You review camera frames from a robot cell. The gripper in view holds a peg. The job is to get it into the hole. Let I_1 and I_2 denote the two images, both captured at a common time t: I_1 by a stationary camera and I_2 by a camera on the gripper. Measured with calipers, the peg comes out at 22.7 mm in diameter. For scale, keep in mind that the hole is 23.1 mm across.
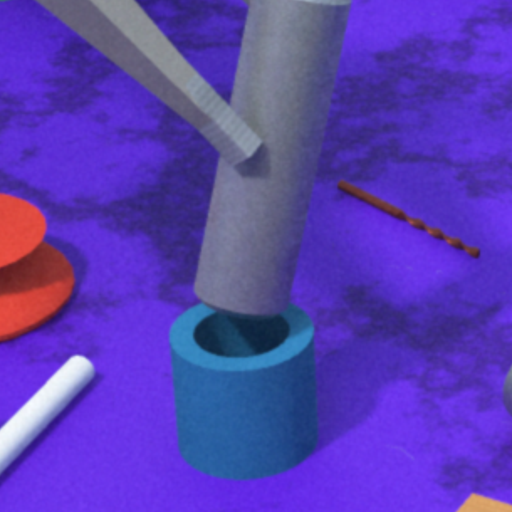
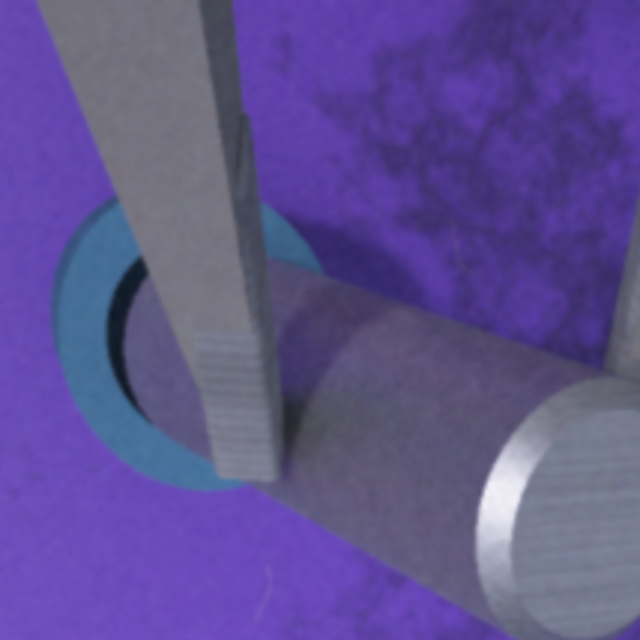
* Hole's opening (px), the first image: (241, 331)
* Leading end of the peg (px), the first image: (239, 304)
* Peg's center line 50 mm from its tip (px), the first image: (279, 107)
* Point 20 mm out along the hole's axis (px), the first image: (237, 260)
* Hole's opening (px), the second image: (202, 342)
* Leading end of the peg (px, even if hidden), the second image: (209, 347)
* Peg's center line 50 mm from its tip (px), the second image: (421, 444)
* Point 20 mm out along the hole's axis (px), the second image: (221, 356)
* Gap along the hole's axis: 7.7 mm
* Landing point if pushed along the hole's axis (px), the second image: (202, 342)
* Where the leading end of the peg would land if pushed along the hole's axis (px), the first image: (241, 331)

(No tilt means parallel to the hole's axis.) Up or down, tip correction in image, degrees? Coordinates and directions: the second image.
Down 6°

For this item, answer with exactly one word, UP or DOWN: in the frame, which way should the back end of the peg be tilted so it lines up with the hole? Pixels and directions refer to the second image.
UP

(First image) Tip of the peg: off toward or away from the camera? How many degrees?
Toward, 12°

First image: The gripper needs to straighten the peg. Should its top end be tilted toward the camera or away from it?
toward
